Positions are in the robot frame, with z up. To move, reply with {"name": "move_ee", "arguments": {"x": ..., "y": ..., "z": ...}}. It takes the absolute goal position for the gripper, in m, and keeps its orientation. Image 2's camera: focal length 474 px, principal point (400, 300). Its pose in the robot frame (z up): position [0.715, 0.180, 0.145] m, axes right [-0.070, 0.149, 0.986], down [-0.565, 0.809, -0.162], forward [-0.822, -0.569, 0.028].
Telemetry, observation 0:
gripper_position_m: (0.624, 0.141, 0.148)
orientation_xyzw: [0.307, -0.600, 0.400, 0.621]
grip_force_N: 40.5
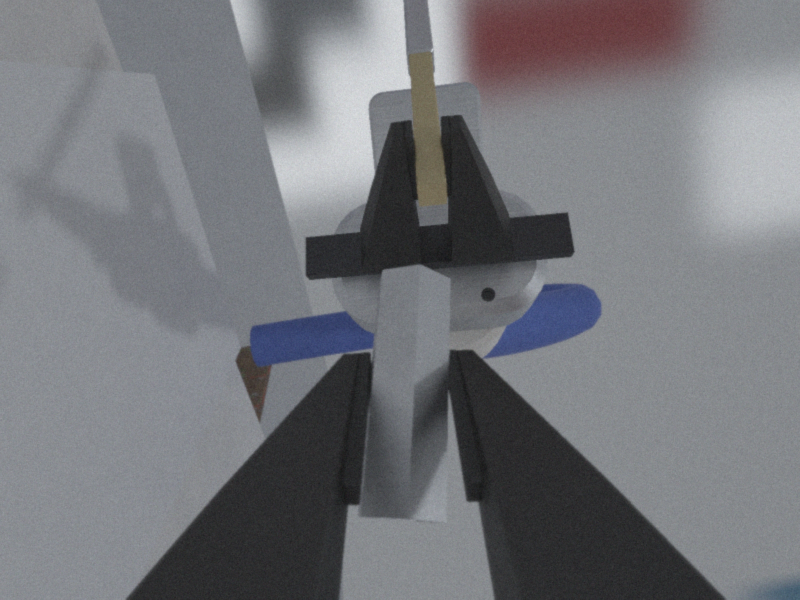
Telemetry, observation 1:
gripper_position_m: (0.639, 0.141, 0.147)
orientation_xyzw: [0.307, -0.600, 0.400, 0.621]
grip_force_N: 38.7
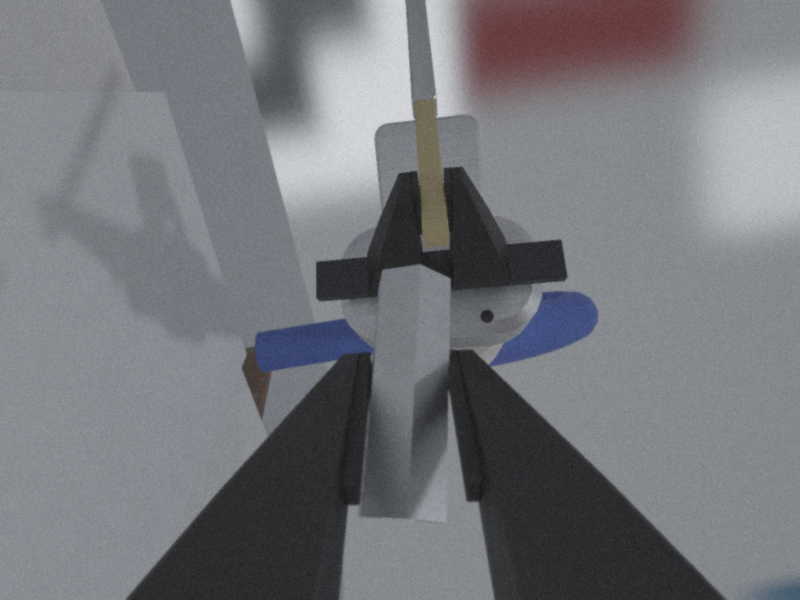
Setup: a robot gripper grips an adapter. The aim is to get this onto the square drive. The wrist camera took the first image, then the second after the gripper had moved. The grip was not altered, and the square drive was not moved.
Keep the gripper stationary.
{"name": "move_ee", "arguments": {"x": 0.639, "y": 0.141, "z": 0.147}}
